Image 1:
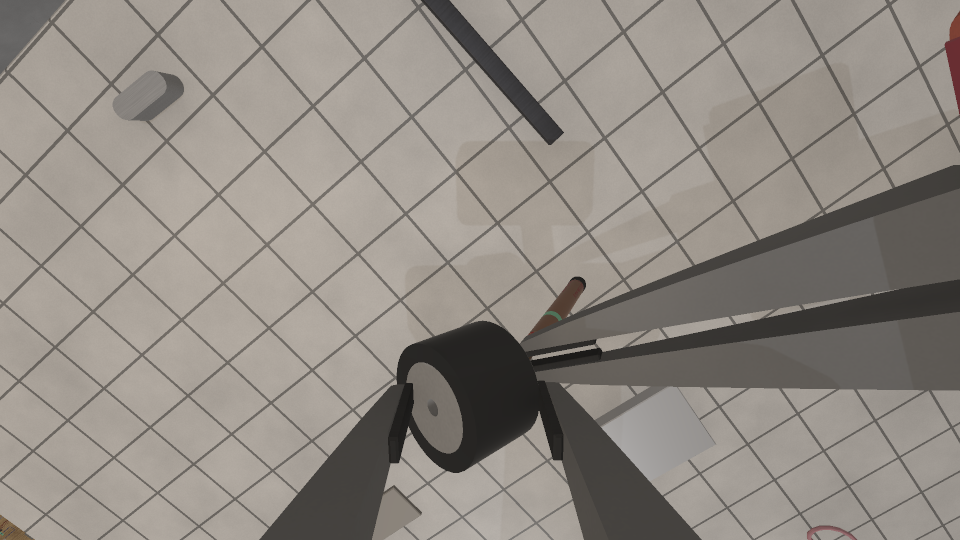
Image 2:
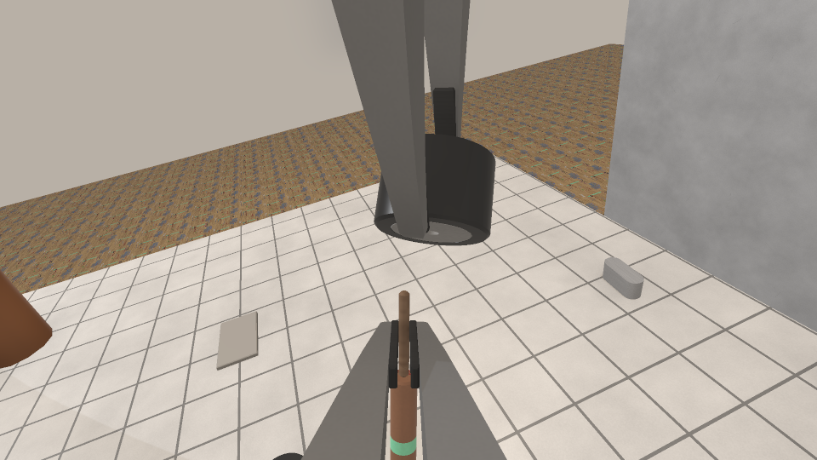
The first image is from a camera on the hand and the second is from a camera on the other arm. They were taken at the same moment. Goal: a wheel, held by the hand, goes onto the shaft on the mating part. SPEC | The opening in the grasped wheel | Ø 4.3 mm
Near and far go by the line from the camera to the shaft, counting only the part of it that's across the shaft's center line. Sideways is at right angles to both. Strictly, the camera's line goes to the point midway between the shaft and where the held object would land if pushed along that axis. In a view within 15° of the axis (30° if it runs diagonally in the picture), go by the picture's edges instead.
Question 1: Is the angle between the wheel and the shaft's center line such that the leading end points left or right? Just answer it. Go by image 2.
Left

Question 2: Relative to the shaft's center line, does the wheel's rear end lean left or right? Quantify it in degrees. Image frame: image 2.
Right, 6°

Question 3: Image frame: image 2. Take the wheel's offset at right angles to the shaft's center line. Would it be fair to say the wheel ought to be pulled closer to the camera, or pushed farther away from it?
pushed

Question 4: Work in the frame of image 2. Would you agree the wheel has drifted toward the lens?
Yes

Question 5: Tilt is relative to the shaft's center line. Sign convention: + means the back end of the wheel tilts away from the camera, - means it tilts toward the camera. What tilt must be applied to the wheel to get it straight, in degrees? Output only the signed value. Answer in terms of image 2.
-26

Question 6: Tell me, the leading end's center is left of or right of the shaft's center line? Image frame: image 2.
Right

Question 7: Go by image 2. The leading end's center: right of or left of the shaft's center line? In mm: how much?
Right, 7 mm
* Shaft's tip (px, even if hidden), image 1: [513, 374]
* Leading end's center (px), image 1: [496, 377]
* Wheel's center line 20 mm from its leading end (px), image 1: [436, 405]
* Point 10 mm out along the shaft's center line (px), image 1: [503, 389]
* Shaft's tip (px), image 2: [404, 291]
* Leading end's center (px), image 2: [430, 232]
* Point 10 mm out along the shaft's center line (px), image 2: [404, 258]
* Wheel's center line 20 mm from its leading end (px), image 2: [438, 164]
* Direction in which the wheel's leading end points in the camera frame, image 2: [-0.12, 0.96, -0.24]
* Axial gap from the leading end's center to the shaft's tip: 18 mm
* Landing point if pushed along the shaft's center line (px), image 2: [429, 295]
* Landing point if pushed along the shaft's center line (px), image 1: [516, 351]

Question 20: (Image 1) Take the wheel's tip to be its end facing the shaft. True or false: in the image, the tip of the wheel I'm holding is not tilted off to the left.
True

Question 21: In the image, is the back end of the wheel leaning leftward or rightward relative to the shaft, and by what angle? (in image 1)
Leftward, 21°
